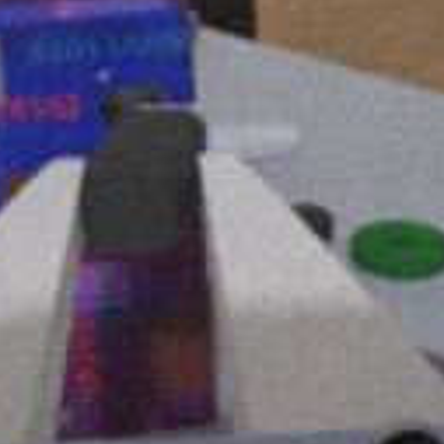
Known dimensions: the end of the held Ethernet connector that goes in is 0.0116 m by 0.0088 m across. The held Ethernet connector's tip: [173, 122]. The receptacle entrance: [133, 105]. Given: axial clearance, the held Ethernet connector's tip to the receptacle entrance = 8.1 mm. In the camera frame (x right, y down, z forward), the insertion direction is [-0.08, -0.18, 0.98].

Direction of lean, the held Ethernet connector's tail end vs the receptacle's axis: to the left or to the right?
left

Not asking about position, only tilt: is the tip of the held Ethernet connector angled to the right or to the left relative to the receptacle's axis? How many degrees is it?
12 degrees right

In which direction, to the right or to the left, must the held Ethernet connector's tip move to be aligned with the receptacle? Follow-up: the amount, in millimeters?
6.6 mm left

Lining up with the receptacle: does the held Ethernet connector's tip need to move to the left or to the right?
left

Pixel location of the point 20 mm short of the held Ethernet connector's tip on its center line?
[157, 154]

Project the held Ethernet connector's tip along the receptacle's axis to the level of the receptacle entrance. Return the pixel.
[169, 108]

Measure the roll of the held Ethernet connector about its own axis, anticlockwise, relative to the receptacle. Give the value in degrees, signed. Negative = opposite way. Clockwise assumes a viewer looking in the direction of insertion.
-2

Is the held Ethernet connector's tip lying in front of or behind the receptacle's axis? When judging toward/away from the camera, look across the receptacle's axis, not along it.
behind

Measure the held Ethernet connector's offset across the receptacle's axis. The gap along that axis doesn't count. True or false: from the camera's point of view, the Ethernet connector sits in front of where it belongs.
False

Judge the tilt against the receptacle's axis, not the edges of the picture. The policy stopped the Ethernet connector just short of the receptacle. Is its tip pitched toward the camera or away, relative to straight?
Its tip is pitched away from the camera.

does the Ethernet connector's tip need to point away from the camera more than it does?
no
